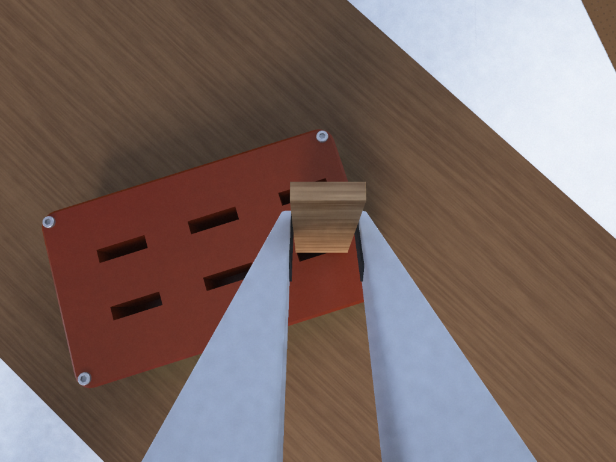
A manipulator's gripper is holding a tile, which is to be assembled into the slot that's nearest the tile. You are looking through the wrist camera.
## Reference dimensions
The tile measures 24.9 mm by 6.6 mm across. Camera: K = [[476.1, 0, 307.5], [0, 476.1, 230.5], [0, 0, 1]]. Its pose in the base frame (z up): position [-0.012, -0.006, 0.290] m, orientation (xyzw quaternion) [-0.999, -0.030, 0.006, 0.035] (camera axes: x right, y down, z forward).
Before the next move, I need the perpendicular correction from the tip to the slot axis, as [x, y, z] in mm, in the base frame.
[0.0, 0.0, 0.0]

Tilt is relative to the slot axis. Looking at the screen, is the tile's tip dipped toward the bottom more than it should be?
Yes

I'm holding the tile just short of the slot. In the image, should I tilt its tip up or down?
Up

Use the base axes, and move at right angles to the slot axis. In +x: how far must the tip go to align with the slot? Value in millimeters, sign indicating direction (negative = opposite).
0.0

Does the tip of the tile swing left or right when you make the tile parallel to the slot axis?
Right

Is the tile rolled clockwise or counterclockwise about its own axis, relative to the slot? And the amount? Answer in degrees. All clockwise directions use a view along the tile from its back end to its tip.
17.3° clockwise

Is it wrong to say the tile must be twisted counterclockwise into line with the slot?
No

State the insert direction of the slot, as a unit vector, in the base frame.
[0.03, -0.08, -1.00]

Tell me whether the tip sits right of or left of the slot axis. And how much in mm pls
0.0 mm
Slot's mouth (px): x=321, y=247
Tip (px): x=321, y=245
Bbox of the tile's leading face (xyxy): [295, 239, 347, 252]
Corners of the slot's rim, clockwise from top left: x=295, y=248, x=343, y=233, x=348, y=246, x=299, y=261
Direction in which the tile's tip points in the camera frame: [0.00, 0.27, 0.96]

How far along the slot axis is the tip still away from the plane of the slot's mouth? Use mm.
Hard to tell when looking along the axis: about 0 to 9 mm. A look from the side would settle it.
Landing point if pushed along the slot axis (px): x=321, y=247
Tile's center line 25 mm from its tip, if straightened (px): x=321, y=238
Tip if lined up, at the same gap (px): x=321, y=245
